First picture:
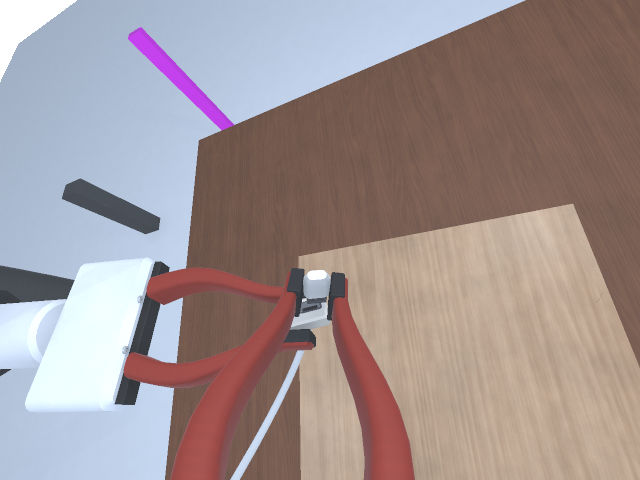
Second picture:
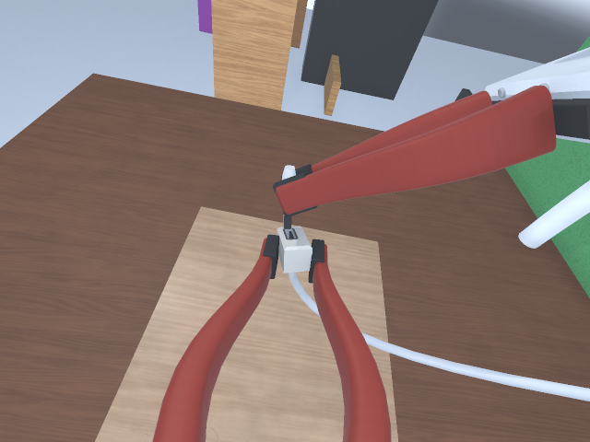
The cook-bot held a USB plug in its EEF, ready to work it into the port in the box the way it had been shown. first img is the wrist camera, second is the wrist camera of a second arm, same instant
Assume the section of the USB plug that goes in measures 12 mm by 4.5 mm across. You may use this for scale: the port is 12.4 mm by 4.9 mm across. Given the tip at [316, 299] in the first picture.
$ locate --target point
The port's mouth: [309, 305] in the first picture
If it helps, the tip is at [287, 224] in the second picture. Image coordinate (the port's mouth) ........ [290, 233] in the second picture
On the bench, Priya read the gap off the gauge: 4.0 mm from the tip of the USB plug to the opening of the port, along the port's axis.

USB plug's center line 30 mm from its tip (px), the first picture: [316, 278]
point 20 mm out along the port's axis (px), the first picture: [308, 292]
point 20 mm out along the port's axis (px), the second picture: [291, 202]
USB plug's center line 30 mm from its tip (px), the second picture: [289, 175]
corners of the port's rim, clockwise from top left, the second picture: [284, 229], [292, 228], [296, 238], [288, 238]
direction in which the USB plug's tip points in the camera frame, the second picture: [-0.05, 0.91, 0.40]
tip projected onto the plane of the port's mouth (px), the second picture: [287, 230]
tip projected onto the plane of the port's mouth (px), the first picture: [316, 302]

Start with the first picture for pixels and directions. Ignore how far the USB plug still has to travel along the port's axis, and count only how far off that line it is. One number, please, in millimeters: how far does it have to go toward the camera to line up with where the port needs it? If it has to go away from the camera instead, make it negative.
+2.1 mm

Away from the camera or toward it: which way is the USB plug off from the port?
away

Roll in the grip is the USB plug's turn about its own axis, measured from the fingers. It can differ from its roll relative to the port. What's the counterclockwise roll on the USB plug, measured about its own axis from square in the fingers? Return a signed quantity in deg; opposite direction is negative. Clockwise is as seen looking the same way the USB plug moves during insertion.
12

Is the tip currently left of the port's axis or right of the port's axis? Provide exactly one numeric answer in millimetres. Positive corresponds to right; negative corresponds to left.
4.4
